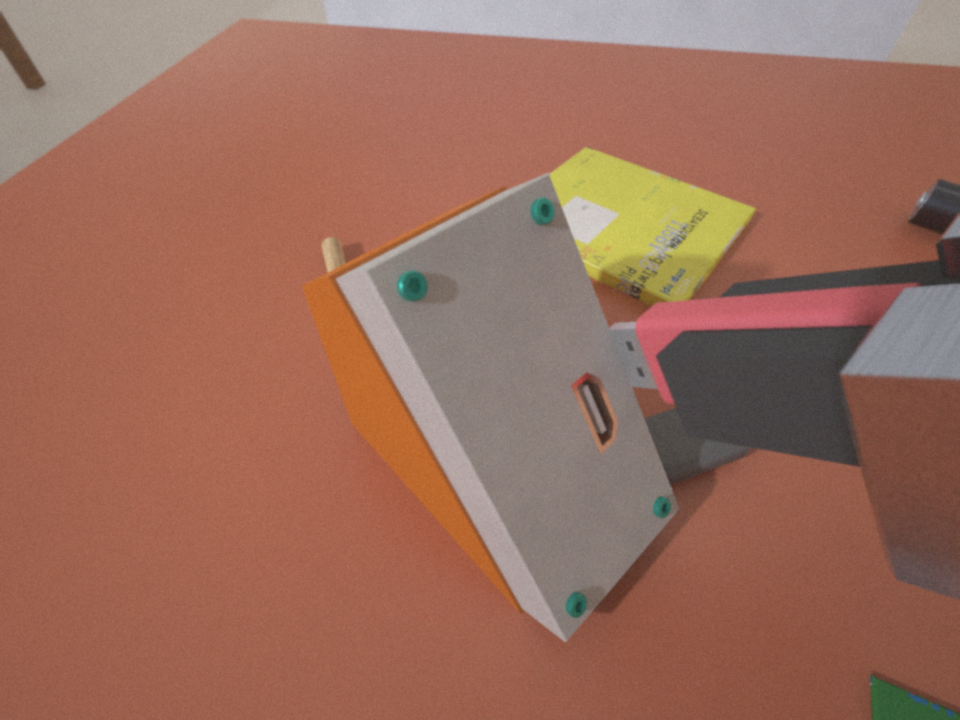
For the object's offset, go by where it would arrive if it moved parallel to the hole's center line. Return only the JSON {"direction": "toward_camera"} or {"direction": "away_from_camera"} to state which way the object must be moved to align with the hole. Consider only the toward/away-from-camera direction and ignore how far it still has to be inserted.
{"direction": "toward_camera"}

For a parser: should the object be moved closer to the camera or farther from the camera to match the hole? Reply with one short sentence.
It should be moved closer to the camera.

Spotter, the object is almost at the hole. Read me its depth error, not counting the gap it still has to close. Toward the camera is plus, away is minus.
-6.1 mm

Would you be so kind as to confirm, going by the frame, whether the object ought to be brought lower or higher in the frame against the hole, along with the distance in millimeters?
Lower, 12.4 mm

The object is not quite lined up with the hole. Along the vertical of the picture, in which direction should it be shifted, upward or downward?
Downward
